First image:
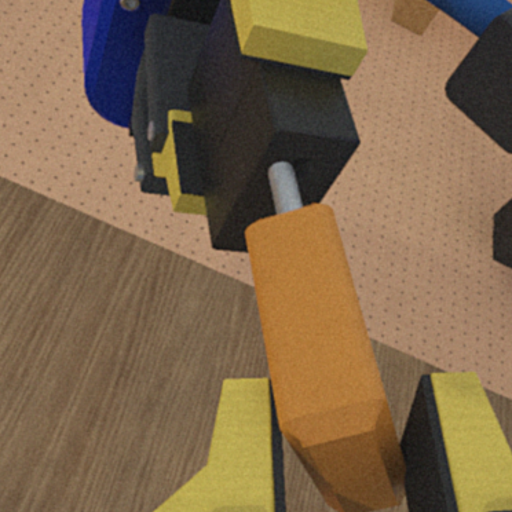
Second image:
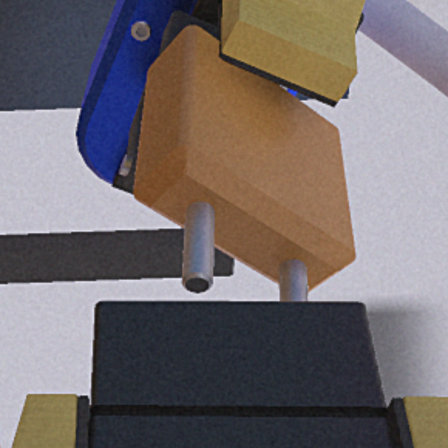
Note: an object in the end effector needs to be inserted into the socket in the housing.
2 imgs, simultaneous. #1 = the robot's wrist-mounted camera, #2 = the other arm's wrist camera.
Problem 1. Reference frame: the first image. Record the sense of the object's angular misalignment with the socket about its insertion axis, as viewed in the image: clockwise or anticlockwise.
anticlockwise
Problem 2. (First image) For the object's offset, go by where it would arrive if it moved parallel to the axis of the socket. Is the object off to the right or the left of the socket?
It's off to the right.
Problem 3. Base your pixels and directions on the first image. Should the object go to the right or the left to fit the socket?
It should go to the left.
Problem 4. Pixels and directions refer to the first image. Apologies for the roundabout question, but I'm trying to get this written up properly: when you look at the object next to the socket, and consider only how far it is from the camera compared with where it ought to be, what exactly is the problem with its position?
It's too close to the camera
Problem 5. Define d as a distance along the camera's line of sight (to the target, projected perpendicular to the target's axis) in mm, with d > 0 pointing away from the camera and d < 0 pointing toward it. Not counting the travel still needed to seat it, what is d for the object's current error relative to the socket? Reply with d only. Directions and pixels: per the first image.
-3
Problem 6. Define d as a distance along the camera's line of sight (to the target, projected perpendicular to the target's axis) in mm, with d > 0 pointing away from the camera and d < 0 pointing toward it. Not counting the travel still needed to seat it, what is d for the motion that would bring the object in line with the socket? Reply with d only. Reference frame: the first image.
3
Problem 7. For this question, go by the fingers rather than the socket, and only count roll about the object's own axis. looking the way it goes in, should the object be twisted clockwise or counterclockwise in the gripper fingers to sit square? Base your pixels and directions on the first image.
clockwise
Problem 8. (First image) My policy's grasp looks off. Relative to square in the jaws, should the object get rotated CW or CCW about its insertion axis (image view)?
CW
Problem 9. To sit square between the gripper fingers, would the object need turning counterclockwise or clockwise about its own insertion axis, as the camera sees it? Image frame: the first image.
Clockwise
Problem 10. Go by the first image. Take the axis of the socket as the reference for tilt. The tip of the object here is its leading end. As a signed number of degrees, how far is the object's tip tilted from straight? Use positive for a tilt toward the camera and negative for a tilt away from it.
-5°
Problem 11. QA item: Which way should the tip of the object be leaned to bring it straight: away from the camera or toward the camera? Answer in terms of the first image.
The tip should be leaned 5° toward the camera.
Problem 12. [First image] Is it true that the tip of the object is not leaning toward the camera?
Yes
